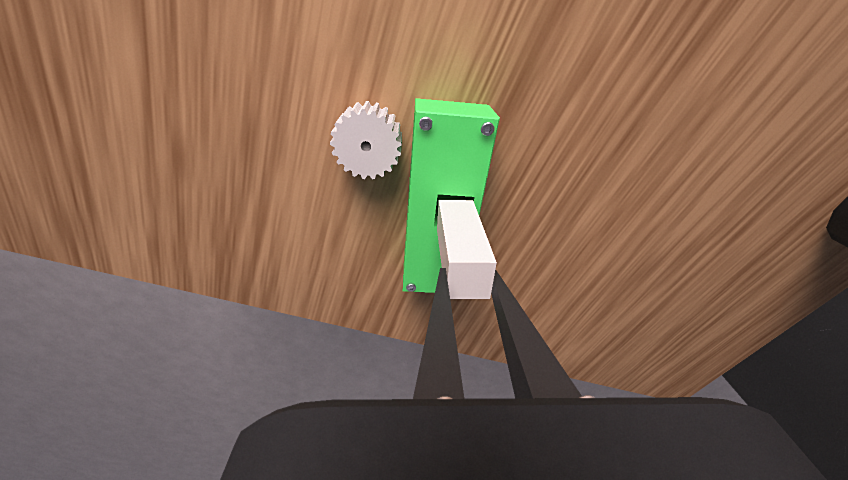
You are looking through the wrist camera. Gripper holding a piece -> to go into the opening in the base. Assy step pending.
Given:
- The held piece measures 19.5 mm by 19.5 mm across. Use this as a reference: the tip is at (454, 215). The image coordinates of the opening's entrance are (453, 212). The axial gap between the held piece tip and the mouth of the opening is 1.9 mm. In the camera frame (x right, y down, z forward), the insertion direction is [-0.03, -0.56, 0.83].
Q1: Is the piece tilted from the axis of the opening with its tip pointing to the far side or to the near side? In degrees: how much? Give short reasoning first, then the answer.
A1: Tip at (454, 215)
50 mm back along its center line: (466, 266)
If it were straight, that would be at (466, 269)
The difference has a component of 3.6 px to the near side
At about 1.7 px/mm, that's 3.6 / 1.7 = 2.1 mm
Its tail end leans asin(2.1 / 50) = 2° that way, so its tip points to the far side
So: far side, 2 deg
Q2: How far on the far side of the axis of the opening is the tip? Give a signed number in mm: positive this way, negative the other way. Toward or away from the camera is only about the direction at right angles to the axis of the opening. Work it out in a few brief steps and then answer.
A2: Tip at (454, 215), opening at (453, 212)
Gap along the axis ≈ 1.9 mm
Pushed straight in, it lands at (454, 213)
Its miss has a component of 1.9 px to the far side
Scale that way ≈ 1.48 px/mm
Offset = 1.9 / 1.48 = 1.3 mm
So: 1.3
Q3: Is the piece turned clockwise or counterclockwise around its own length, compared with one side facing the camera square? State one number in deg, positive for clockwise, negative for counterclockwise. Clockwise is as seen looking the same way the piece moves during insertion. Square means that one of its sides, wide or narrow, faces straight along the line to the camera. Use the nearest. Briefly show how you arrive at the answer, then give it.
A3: Across its tip, its midline runs from (437, 215) to (471, 215)
Square to the camera, that would run from (438, 219) to (471, 211)
So it's rolled about 17° clockwise
So: 17
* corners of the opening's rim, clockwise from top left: (437, 194), (474, 196), (468, 228), (433, 226)
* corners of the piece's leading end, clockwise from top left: (438, 199), (473, 200), (469, 230), (436, 229)
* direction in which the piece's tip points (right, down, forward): [-0.03, -0.52, 0.85]
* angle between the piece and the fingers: 4 deg
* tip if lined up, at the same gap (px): (453, 213)
